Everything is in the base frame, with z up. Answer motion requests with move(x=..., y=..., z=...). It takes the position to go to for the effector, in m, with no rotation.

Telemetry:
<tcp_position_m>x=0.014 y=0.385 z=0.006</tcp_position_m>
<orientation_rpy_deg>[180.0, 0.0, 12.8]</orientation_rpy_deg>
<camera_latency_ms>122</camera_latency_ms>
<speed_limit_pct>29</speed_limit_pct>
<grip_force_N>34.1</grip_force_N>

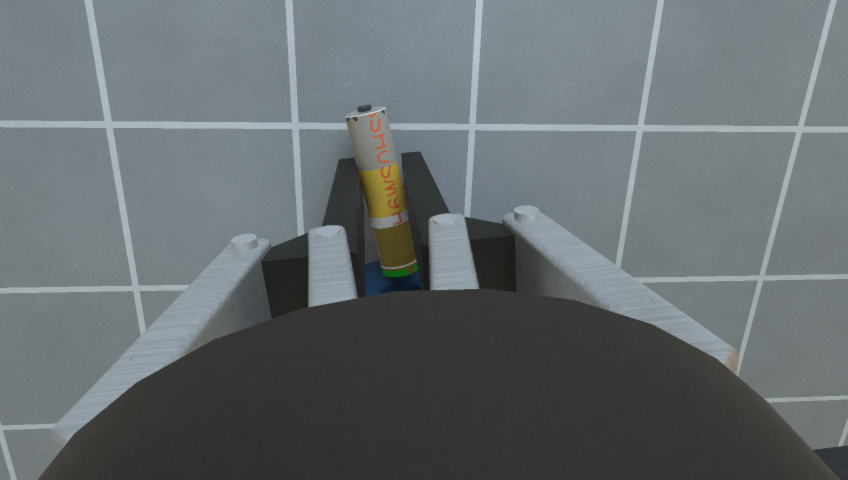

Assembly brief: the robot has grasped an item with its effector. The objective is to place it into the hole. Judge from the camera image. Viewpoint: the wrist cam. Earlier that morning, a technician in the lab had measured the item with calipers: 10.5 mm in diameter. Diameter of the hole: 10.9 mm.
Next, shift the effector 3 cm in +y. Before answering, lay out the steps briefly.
Now at x=0.014 y=0.385 z=0.006
Move by x=0.000 y=0.030 z=0.000
x: 0.014 + 0.000 = 0.014
y: 0.385 + 0.030 = 0.415
z: 0.006 + 0.000 = 0.006
Final answer: move(x=0.014, y=0.415, z=0.006)
